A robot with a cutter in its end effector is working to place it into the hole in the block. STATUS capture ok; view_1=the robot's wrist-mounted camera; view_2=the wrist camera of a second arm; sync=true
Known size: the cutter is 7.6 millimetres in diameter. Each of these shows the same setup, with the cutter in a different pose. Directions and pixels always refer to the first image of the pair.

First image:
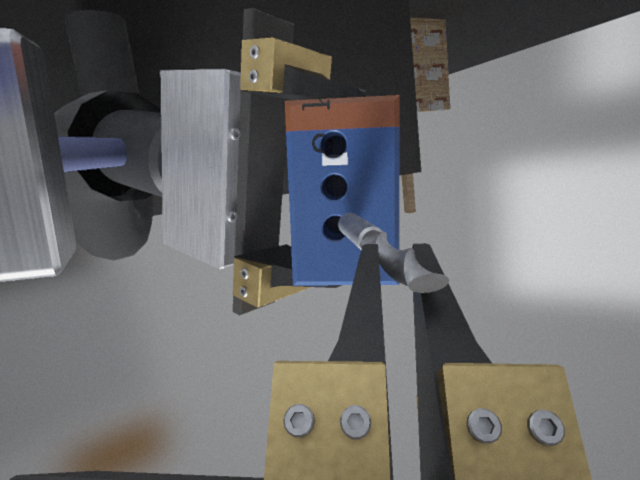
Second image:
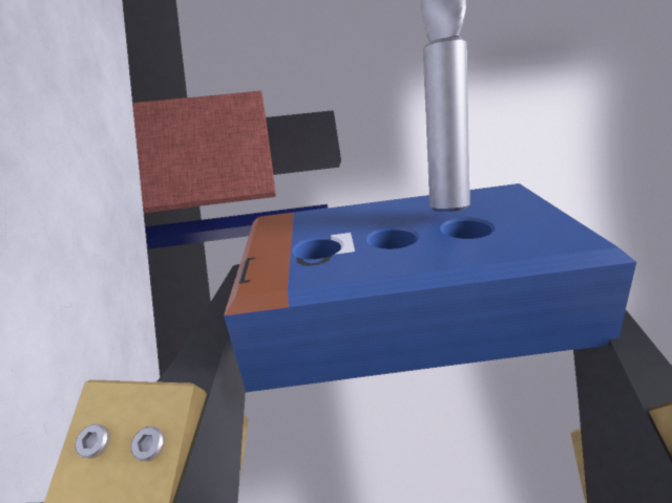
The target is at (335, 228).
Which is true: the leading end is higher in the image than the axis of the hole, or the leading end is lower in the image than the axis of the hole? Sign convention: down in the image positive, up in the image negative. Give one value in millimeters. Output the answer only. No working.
-2.0
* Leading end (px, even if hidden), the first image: (349, 223)

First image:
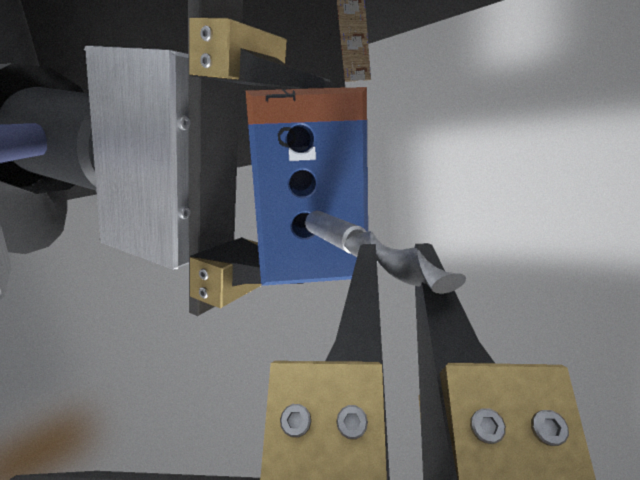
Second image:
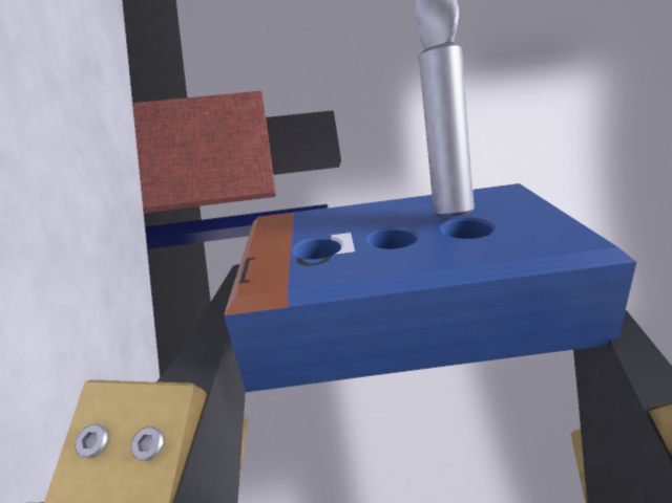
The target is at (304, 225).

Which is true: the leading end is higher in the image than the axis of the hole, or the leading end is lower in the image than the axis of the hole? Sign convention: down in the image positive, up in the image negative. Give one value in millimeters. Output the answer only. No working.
-1.5
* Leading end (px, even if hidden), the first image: (315, 221)
